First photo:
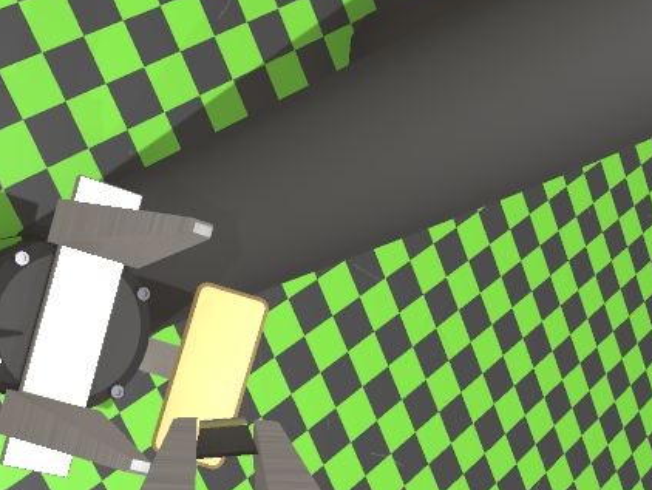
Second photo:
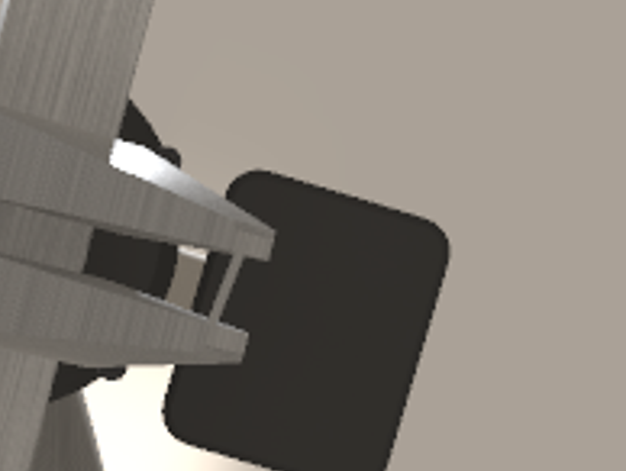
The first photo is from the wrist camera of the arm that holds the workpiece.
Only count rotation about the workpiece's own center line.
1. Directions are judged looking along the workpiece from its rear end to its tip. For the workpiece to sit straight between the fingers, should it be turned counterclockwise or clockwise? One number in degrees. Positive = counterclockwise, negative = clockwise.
-7
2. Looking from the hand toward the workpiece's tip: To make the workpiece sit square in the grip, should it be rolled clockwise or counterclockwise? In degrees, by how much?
7 deg clockwise
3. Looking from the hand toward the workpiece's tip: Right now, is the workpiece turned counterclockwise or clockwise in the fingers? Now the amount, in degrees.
7 deg counterclockwise
